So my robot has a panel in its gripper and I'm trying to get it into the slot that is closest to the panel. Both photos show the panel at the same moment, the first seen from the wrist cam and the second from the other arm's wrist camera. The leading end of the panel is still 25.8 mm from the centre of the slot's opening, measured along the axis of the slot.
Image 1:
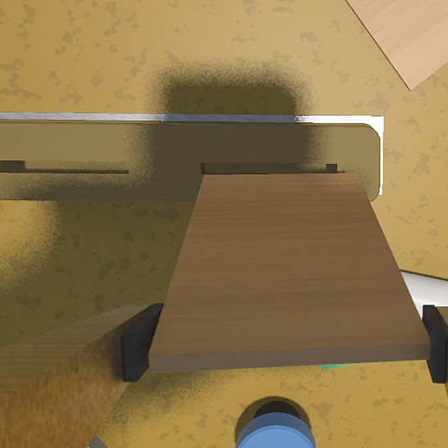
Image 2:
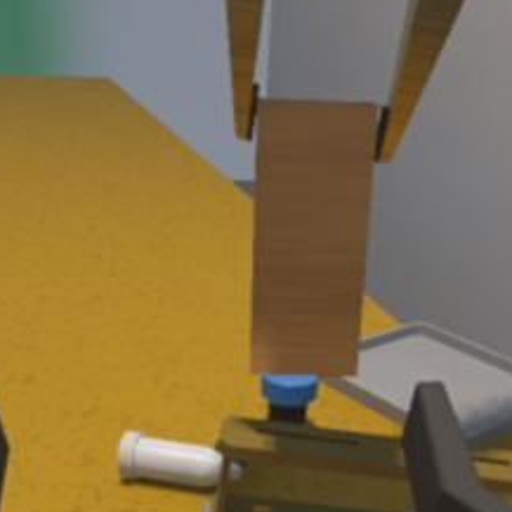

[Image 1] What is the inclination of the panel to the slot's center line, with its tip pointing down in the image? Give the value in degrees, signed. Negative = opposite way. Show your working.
Tip at [281, 178]
50 mm back along its center line: [286, 248]
If it were straight, that would be at [255, 204]
The difference has a component of 44.8 px down in the image
At about 5.04 px/mm, that's 44.8 / 5.04 = 8.9 mm
Its tail end leans asin(8.9 / 50) = 10° that way, so its tip points up in the image
So: -10
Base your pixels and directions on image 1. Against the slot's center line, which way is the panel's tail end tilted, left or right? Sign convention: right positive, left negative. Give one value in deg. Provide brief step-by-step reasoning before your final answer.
Tip at [281, 178]
50 mm back along its center line: [286, 248]
If it were straight, that would be at [255, 204]
The difference has a component of 28.9 px right
At about 5.12 px/mm, that's 28.9 / 5.12 = 5.6 mm
Its tail end leans asin(5.6 / 50) = 6° that way, so its tip points left
So: 6
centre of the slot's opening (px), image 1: [269, 169]
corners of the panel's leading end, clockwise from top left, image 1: [204, 174], [357, 172], [356, 182], [204, 184]
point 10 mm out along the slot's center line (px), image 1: [264, 172]
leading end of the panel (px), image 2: [303, 375]
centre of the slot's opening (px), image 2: [307, 437]
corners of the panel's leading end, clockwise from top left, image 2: [249, 372], [356, 375], [357, 377], [249, 374]
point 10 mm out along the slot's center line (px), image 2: [312, 414]
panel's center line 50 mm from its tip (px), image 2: [310, 235]
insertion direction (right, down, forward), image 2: [-0.16, 0.84, 0.52]
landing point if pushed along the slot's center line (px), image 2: [291, 435]
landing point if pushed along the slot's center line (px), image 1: [290, 170]
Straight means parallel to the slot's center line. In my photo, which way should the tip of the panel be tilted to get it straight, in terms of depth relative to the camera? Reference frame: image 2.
Away from the camera
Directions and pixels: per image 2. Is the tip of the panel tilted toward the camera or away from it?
toward
